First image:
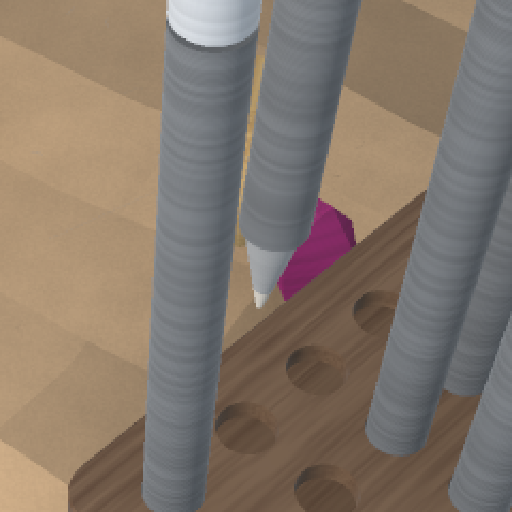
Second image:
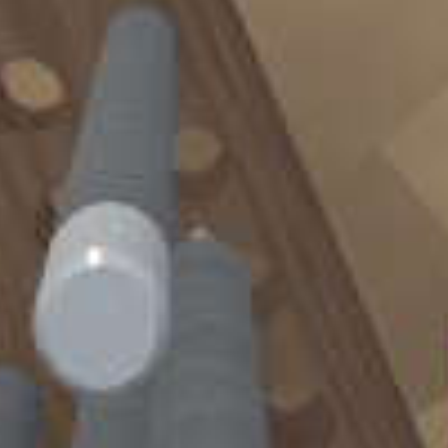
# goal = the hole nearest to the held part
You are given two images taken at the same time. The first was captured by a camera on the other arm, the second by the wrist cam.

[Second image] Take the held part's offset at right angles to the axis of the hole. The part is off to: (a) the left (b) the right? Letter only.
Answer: b
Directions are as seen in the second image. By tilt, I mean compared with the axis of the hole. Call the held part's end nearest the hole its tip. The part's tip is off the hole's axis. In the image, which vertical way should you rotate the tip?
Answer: Down
